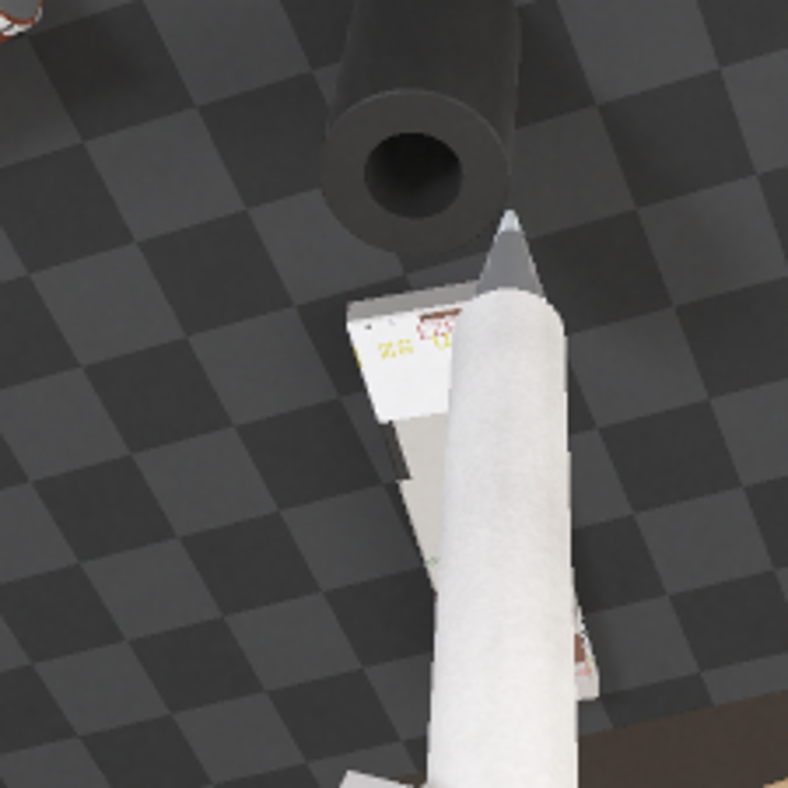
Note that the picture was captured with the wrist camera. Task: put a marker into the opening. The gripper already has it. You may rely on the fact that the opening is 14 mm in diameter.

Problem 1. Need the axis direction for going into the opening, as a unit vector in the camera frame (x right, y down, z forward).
[0.05, -0.53, 0.84]
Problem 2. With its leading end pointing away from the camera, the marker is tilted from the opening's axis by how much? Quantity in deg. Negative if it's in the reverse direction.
3
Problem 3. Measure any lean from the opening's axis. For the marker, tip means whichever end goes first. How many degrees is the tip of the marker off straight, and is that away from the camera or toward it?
3°, away from the camera
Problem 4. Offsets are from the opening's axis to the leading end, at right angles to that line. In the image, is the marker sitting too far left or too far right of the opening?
Right
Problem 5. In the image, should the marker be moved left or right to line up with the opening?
Left
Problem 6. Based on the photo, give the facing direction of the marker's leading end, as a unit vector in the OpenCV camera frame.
[0.02, -0.50, 0.87]
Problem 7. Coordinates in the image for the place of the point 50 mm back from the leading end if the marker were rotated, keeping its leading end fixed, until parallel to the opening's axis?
(492, 448)
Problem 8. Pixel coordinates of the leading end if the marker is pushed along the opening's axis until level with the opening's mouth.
(514, 151)
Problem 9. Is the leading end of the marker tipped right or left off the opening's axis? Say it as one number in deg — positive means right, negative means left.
-2
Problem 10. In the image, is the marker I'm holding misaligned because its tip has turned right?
No
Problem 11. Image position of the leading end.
(510, 214)
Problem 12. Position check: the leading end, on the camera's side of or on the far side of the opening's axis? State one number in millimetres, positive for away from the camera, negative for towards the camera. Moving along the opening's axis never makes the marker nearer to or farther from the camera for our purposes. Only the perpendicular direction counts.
-5.8
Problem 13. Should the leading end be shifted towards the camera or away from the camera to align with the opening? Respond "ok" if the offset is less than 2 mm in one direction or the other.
away
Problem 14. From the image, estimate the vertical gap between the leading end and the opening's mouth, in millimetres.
16.7 mm
